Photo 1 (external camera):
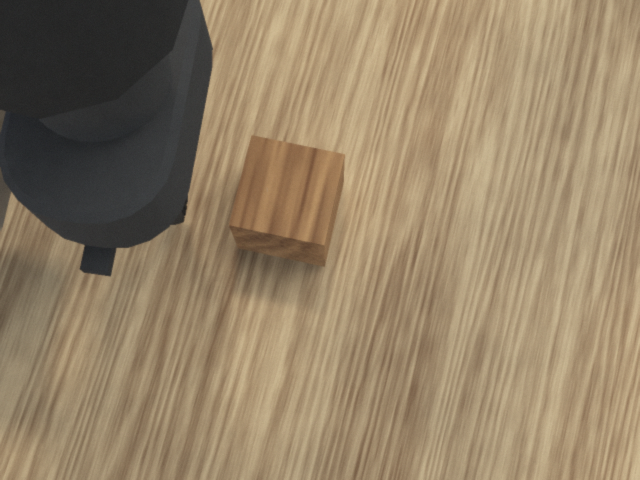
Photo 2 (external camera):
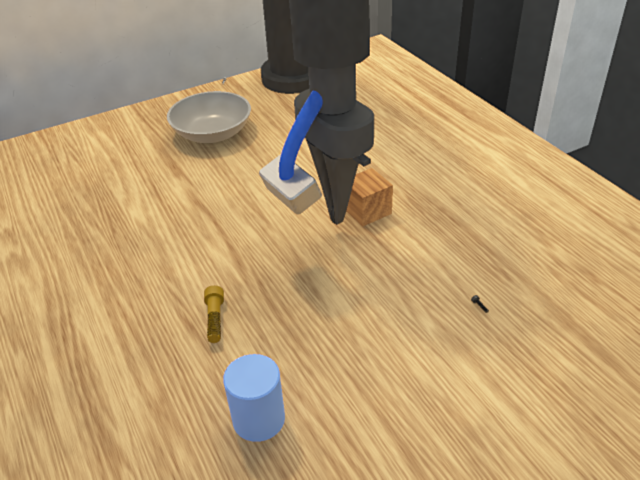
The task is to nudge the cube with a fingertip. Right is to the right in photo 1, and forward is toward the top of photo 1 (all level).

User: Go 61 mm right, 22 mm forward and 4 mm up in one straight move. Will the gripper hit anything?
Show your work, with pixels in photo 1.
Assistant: Path of the gripper's tip: (176, 209) to (323, 156)
Height above the table: 14 mm to 18 mm
After 24 mm, a finger hits the cube at (237, 183).
Answer: Yes.
